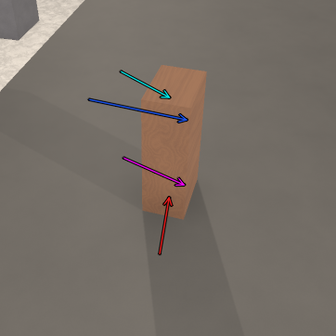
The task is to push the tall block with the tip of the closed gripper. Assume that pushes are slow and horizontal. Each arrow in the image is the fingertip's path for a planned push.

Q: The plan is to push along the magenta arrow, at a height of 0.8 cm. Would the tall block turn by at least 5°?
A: Yes
